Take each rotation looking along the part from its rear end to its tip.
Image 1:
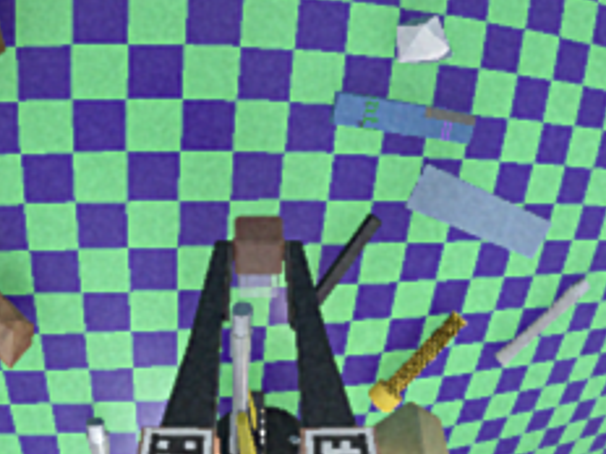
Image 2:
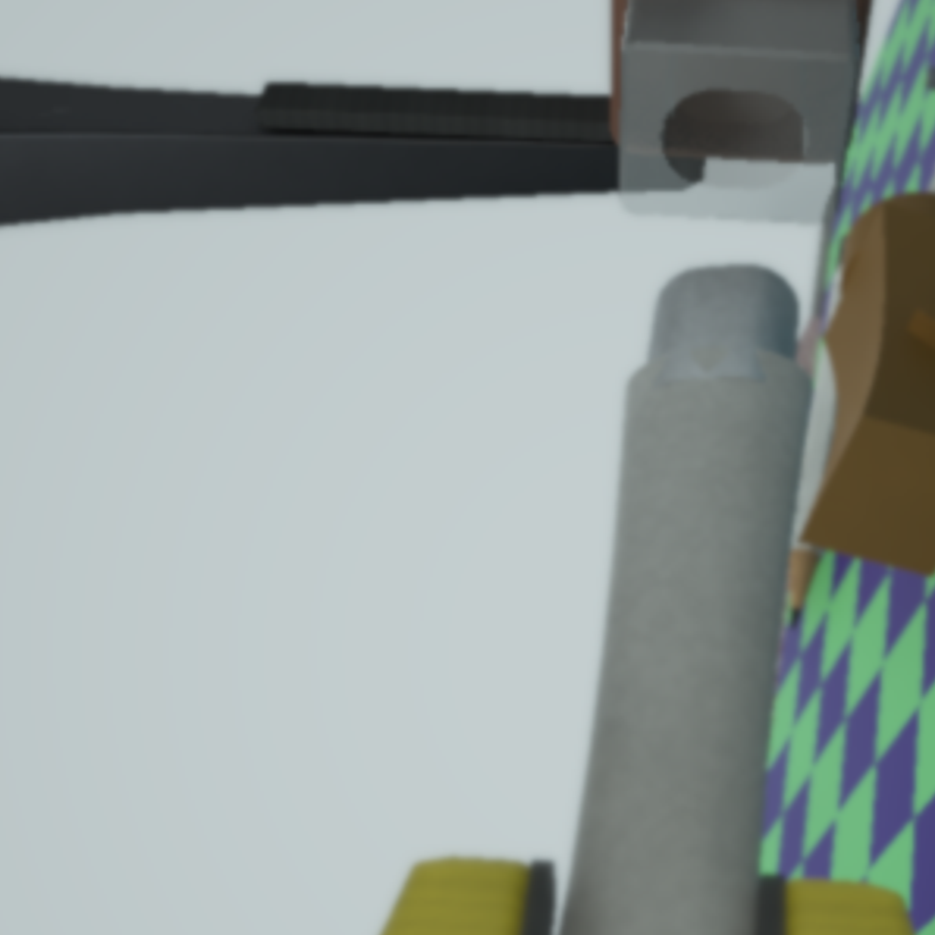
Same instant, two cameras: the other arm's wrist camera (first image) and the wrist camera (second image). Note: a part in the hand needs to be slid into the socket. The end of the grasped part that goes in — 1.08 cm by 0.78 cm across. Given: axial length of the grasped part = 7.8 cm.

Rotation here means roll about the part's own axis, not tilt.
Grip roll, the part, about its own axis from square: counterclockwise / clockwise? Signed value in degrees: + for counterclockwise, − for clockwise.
12

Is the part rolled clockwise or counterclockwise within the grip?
Counterclockwise
